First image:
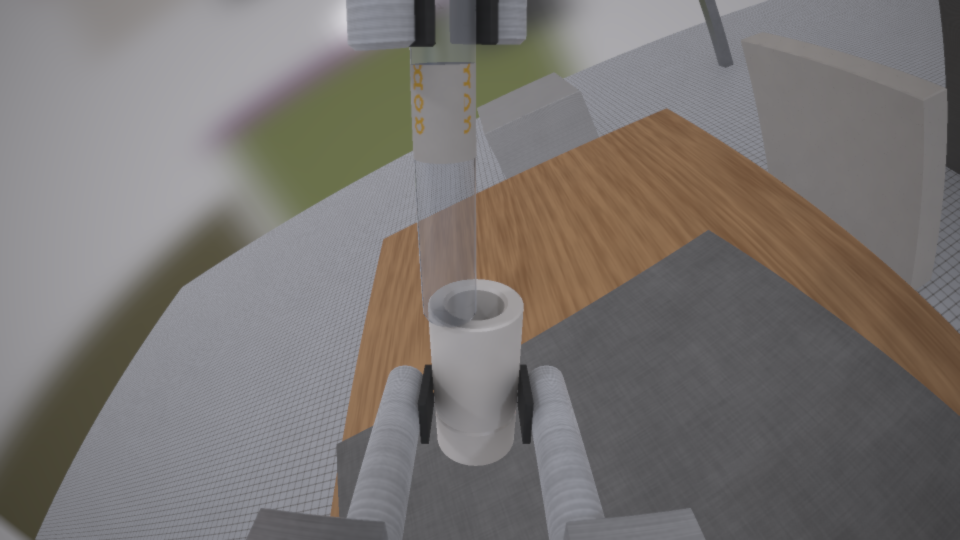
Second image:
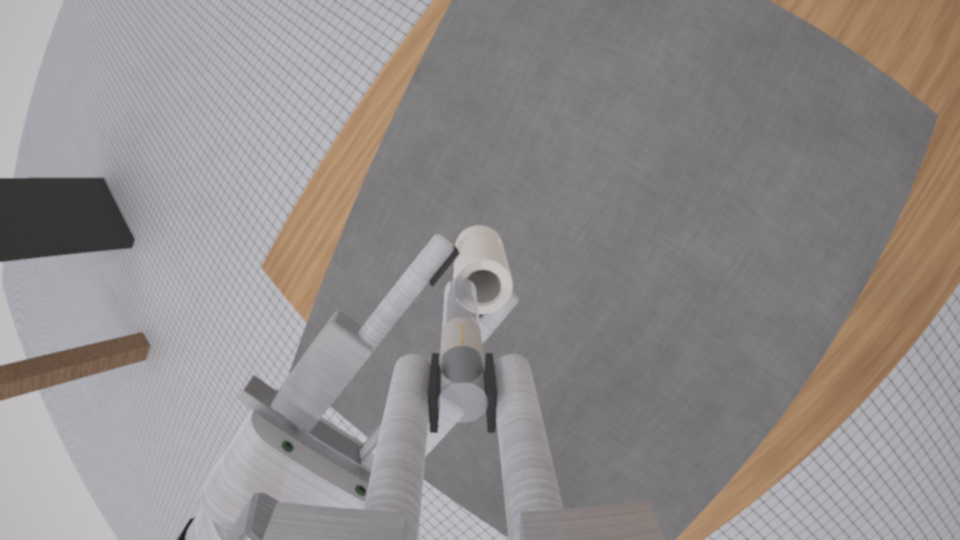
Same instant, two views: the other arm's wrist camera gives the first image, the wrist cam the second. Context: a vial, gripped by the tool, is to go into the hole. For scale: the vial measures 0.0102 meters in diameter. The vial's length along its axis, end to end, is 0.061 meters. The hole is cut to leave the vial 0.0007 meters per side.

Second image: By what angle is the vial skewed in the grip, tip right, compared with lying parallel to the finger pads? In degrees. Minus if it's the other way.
-1

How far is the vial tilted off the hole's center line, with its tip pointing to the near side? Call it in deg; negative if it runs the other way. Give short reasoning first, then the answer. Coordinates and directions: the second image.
Tip at (460, 291)
50 mm back along its center line: (462, 375)
If it were straight, that would be at (459, 378)
The difference has a component of 3.4 px to the near side
At about 3.72 px/mm, that's 3.4 / 3.72 = 0.9 mm
Its tail end leans asin(0.9 / 50) = 1° that way, so its tip points to the far side
Answer: -1

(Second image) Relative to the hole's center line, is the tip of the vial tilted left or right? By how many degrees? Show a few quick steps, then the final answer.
Tip at (460, 291)
50 mm back along its center line: (462, 375)
If it were straight, that would be at (459, 378)
The difference has a component of 2.5 px right
At about 4.48 px/mm, that's 2.5 / 4.48 = 0.6 mm
Its tail end leans asin(0.6 / 50) = 1° that way, so its tip points left
Answer: 1° left

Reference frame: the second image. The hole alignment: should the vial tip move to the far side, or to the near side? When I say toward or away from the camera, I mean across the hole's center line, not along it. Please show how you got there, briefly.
The second image: tip at (460, 291), hole at (483, 287)
The first image: tip at (449, 313), hole at (475, 302)
Let g be the gap along the axis, d the offset away from the second image's camera, and s the offset to the right in the second image
s ≈ -7.3 mm
In the second image it looks 0.5 mm out along the axis: 0.39 g + 0.92 d + 0.06 s = 0.5
In the first image it looks -2.2 mm out along the axis: 0.84 g - 0.4 d + 0.37 s = -2.2
Solving: g = 0.9 mm, d = 0.6 mm
Answer: Near side

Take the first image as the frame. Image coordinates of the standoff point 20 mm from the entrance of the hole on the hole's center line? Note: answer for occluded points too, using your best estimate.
(475, 208)

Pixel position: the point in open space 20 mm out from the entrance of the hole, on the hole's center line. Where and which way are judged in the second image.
(486, 314)

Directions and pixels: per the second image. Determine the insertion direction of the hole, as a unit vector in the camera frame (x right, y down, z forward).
[-0.03, -0.35, 0.94]

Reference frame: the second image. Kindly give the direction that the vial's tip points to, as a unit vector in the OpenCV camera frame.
[-0.04, -0.33, 0.94]

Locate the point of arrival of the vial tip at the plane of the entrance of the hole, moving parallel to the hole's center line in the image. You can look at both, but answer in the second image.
(460, 290)

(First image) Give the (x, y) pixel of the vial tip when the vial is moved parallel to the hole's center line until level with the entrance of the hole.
(450, 317)

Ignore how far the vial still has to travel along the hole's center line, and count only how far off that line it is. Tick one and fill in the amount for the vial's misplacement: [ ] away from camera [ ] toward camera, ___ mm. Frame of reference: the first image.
Toward camera, 5.2 mm

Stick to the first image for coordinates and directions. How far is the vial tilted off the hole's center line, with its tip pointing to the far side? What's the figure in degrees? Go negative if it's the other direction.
-1

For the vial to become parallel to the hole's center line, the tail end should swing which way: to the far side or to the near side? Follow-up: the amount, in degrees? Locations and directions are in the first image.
1° to the near side
